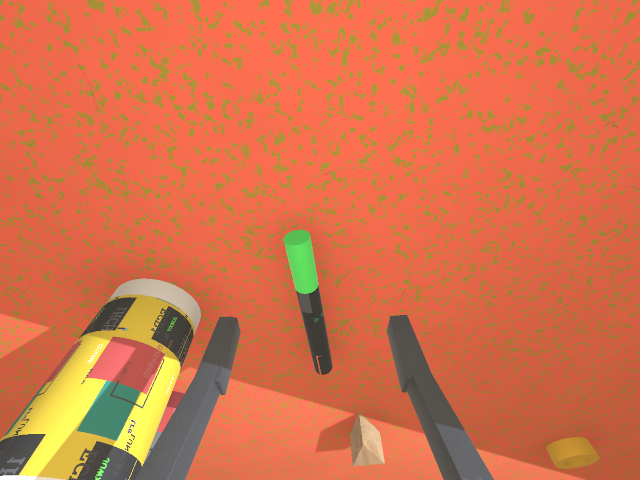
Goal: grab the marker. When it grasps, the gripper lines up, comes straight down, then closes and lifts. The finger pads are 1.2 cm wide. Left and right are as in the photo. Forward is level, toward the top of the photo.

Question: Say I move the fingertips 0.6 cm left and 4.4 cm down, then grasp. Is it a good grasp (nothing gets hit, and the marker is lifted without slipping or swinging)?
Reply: No

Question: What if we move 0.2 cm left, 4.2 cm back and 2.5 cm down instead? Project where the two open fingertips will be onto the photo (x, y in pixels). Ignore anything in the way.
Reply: [255, 334] and [368, 332]

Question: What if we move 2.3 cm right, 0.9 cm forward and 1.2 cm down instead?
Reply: [286, 292] and [430, 291]

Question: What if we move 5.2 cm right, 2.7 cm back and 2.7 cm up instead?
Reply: [350, 408] and [504, 405]
